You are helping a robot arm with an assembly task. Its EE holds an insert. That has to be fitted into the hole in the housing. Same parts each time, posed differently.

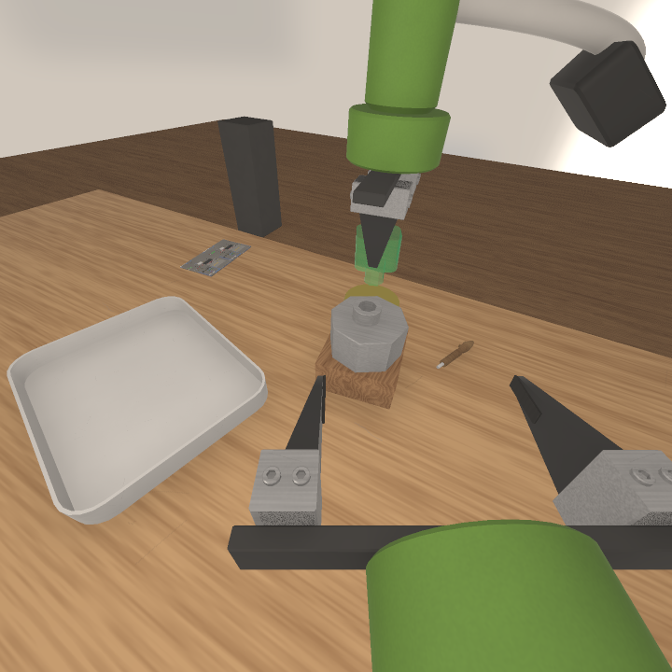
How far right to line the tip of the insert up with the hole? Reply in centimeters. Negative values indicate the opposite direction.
-0.2
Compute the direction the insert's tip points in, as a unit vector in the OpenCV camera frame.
[-0.01, 0.73, 0.68]

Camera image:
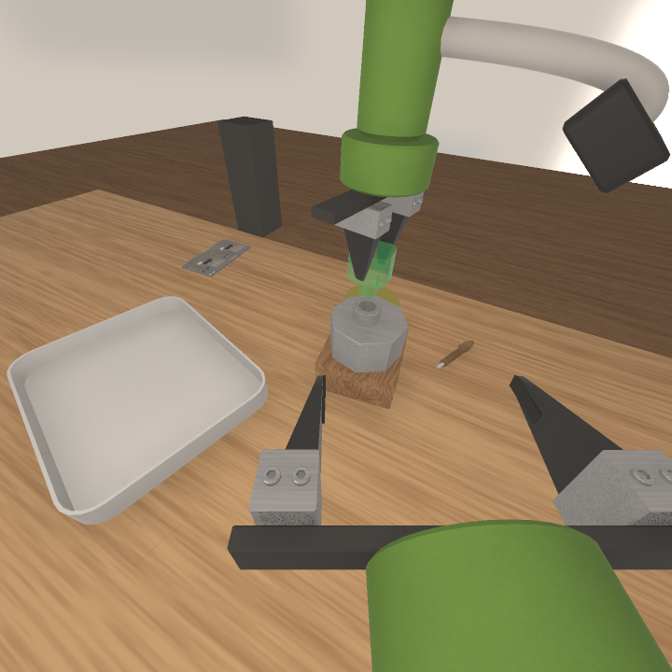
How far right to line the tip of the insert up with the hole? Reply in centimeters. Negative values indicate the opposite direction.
0.2
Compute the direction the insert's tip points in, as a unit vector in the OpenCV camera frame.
[-0.04, 0.72, 0.70]

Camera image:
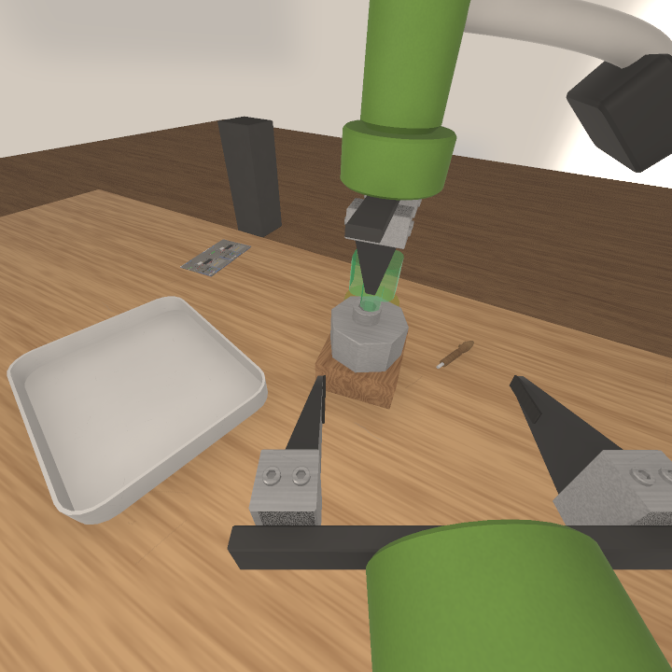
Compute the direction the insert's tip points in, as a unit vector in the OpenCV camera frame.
[-0.05, 0.71, 0.70]

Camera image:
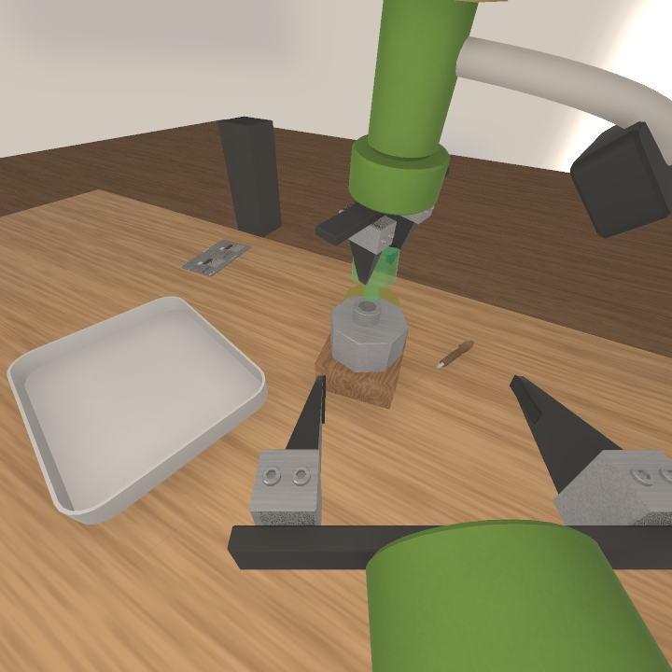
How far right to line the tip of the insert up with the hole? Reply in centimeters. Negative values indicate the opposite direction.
-0.3
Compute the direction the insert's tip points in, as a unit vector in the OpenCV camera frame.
[-0.03, 0.86, 0.50]

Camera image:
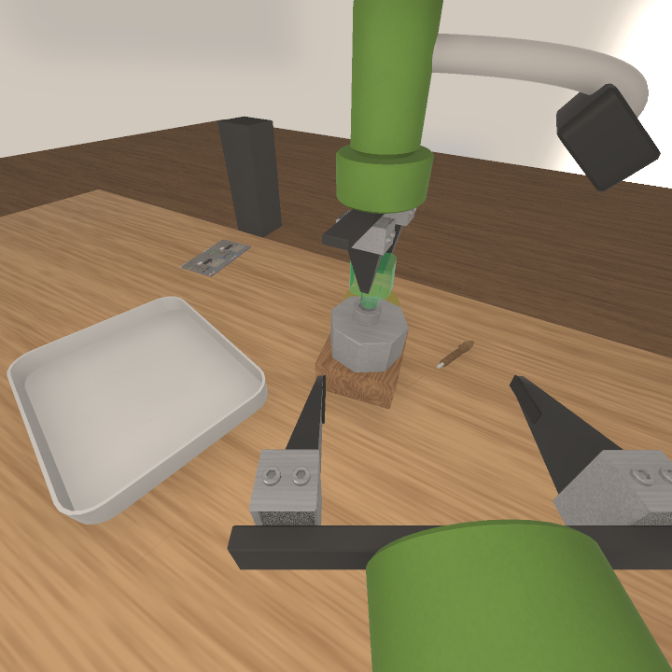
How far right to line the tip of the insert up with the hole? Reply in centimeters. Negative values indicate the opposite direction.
-0.2
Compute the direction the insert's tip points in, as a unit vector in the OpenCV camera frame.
[0.01, 0.72, 0.70]

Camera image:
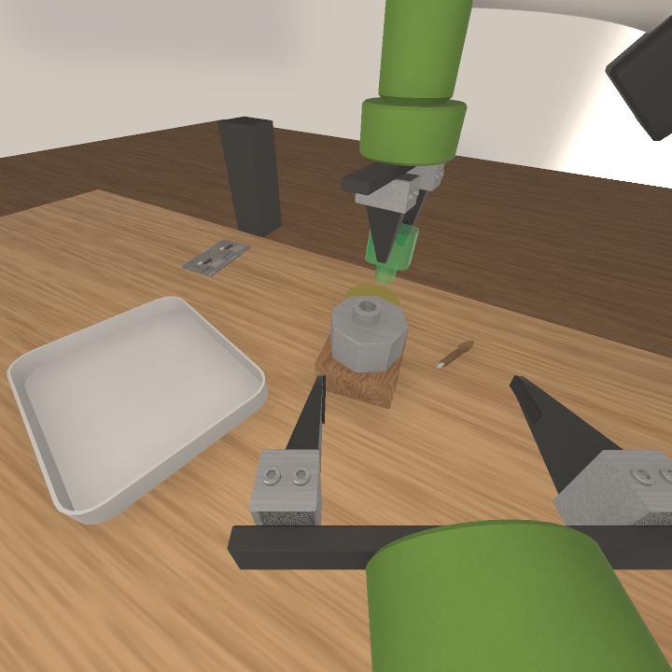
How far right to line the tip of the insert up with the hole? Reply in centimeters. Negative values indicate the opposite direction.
-1.0
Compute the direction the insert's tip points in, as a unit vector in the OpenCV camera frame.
[-0.10, 0.80, 0.60]

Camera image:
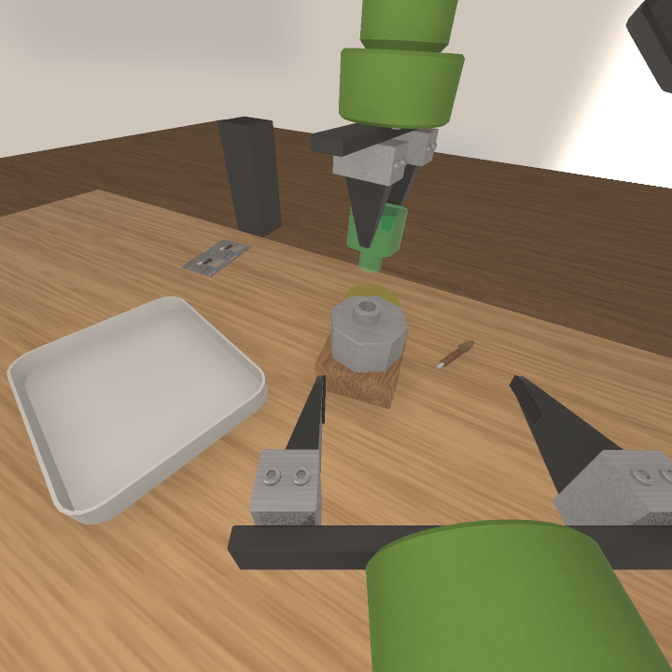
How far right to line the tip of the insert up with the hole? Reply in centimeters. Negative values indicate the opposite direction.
0.3
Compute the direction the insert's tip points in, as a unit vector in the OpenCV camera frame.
[-0.08, 0.77, 0.63]

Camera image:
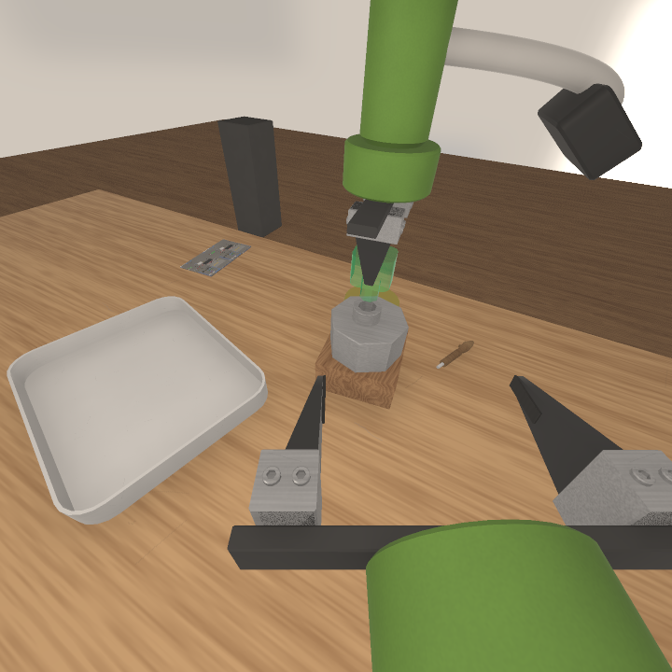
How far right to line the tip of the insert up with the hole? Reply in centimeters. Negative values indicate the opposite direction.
0.0
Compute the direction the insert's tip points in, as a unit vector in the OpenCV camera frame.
[-0.04, 0.72, 0.69]
